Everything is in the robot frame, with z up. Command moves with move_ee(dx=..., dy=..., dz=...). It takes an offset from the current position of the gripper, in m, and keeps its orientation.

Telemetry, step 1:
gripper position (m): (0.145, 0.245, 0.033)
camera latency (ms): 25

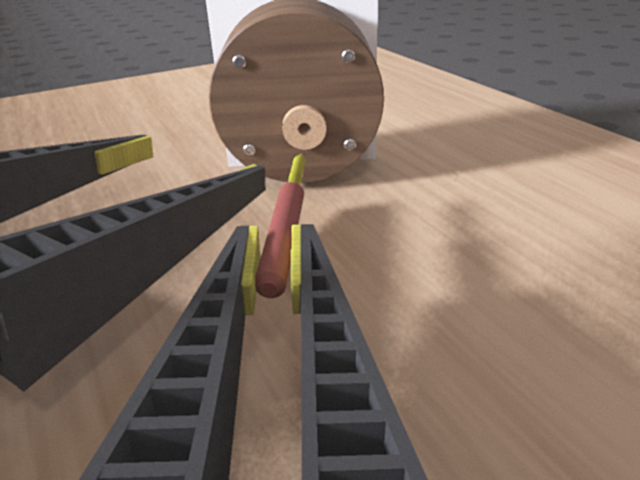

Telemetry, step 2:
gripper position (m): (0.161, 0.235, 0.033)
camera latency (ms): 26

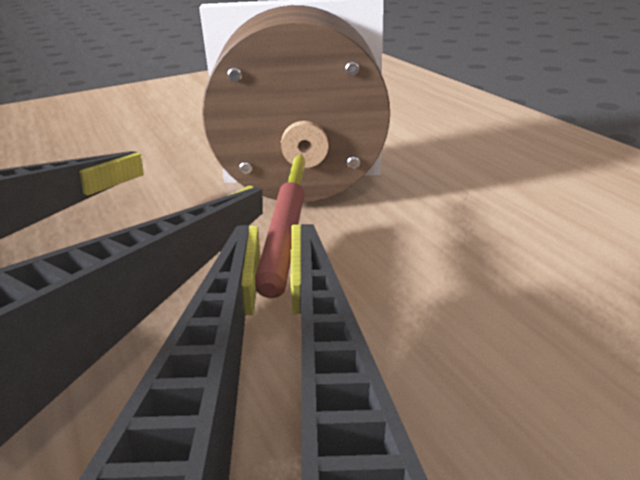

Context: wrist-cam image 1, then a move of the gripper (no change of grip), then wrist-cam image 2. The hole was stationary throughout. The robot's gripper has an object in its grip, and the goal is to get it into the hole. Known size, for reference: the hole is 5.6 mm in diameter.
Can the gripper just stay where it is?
move_ee(dx=0.000, dy=0.000, dz=0.000)

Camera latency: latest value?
26 ms
